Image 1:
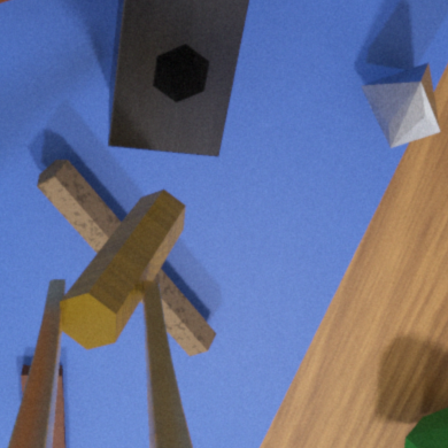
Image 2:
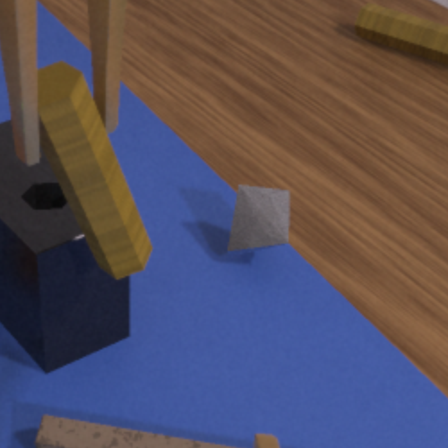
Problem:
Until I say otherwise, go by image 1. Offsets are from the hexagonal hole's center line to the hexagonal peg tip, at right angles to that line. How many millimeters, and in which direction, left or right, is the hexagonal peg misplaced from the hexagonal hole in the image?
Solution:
11 mm, left
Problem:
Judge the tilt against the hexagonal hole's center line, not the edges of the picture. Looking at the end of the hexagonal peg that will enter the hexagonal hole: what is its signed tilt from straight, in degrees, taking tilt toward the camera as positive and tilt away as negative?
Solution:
-7°
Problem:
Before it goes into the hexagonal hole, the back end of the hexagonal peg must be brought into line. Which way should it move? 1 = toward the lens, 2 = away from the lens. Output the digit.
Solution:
2
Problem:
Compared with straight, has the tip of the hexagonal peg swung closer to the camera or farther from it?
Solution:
farther
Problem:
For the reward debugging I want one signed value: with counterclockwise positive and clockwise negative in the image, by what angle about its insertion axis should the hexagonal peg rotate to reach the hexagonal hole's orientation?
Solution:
-5°
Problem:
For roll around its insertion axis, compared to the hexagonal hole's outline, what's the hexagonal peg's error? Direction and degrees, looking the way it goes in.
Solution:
Counterclockwise 5°
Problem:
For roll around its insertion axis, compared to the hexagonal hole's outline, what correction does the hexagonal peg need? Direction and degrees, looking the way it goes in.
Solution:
Clockwise 5°
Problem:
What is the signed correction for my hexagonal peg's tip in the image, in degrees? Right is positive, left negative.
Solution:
-19°
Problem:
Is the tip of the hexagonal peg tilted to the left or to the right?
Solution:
The tip is tilted to the right.
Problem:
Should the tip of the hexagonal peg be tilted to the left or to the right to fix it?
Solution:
The tip should be tilted to the left.
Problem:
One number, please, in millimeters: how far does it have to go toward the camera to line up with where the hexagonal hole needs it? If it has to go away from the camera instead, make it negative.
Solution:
+37 mm
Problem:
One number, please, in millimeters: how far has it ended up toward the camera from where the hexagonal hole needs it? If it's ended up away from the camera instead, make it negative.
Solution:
-37 mm
